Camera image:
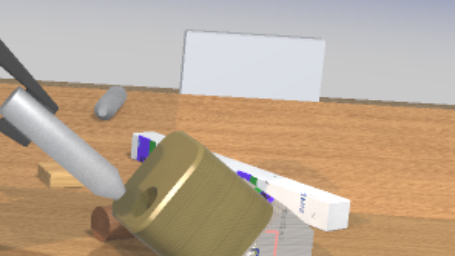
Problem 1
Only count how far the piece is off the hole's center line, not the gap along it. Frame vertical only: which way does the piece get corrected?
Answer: Toward the top
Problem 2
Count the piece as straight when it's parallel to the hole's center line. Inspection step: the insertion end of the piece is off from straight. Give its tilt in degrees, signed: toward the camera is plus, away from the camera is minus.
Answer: 11.8°
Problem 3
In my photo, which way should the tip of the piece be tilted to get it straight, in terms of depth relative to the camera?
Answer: Away from the camera
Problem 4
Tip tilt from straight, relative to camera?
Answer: 11.8° toward the camera.
